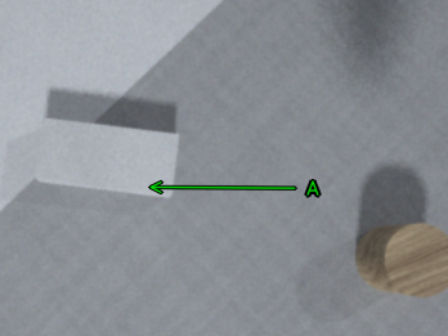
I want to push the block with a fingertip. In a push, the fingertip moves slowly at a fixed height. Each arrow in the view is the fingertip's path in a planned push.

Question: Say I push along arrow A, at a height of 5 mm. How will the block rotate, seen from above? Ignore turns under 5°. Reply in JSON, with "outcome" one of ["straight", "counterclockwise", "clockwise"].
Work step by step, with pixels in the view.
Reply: The push goes from (294, 188) to (150, 187).
In the view, it goes mostly left.
The center of mass is at (107, 158).
The push's line passes below the center of mass.
Pushing left, below the center of mass, turns it clockwise.
Answer: {"outcome": "clockwise"}
